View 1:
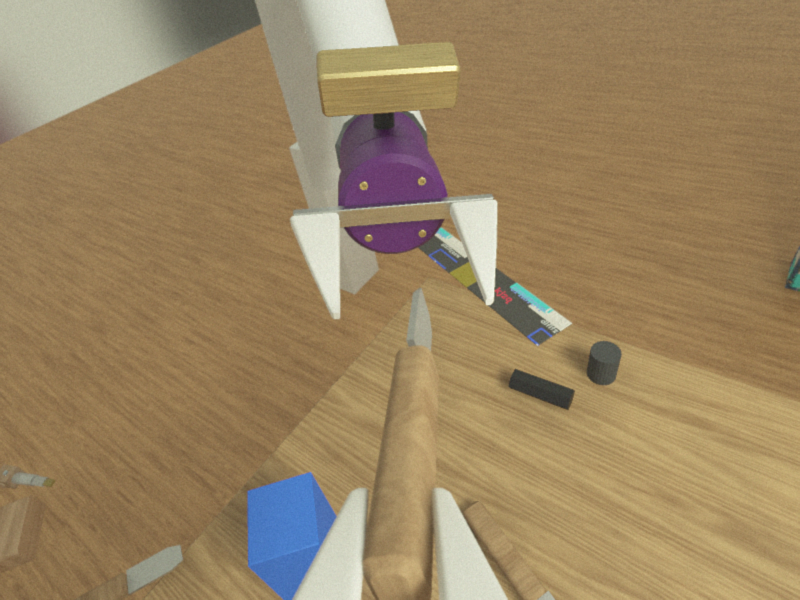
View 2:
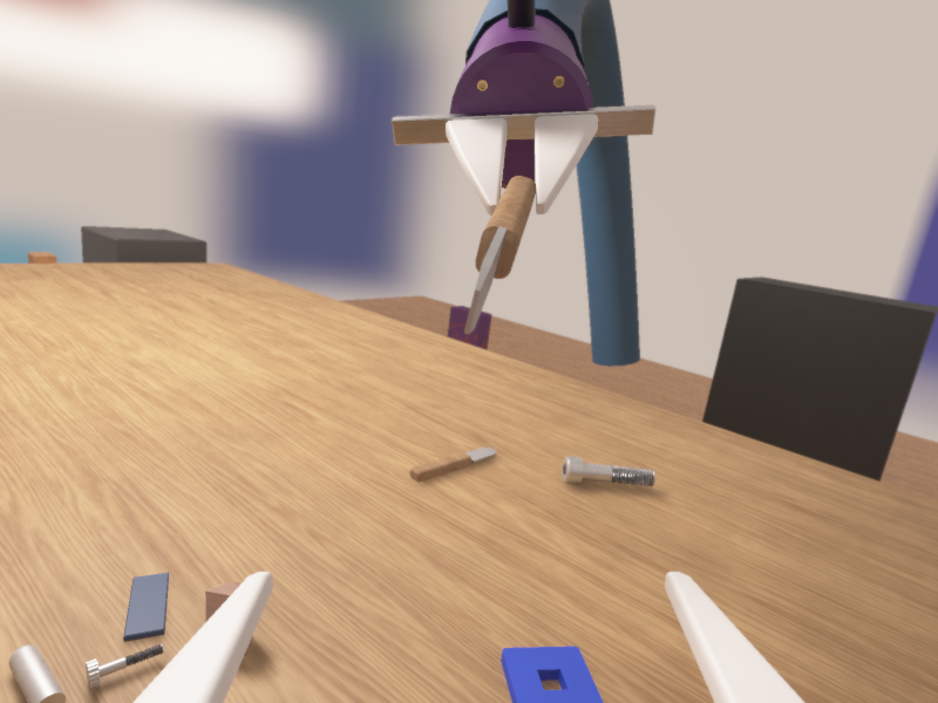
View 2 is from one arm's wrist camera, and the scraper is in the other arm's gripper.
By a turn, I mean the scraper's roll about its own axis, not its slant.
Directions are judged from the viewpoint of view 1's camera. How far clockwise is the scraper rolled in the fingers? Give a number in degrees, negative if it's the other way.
-16
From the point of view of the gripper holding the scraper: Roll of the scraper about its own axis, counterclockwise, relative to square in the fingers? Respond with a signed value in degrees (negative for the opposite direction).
+16
